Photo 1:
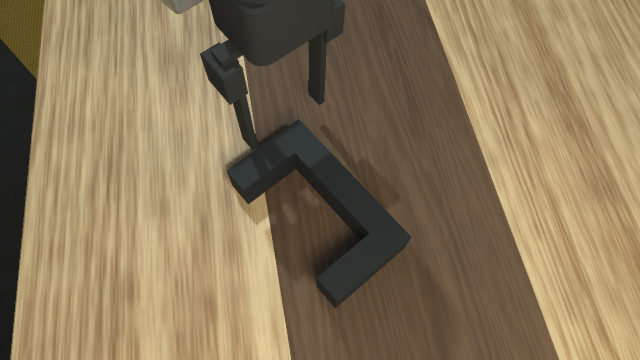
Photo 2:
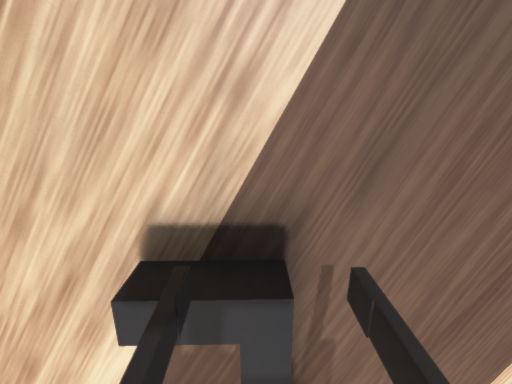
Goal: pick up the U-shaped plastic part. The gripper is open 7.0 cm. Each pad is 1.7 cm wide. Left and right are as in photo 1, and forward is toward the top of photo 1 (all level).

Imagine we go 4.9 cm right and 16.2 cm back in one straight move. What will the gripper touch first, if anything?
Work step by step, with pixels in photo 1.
Path of the gripper's tip: (284, 119) to (340, 298)
Height above the table: 3.4 cm to 3.4 cm
After 0.1 cm, a finger hits the U-shaped plastic part at (258, 148).
Answer: The U-shaped plastic part
